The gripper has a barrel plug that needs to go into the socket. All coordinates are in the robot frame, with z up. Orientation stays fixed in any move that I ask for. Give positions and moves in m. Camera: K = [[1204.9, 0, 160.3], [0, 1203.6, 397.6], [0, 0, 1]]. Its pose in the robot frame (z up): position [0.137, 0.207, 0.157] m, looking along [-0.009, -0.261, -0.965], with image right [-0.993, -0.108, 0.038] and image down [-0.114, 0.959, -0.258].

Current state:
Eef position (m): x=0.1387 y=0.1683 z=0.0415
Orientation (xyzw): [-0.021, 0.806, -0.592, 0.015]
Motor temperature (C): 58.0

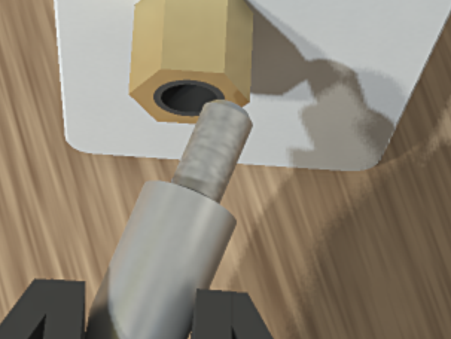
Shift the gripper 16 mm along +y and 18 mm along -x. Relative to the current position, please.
x=-0.0180 y=0.0160 z=0.0000
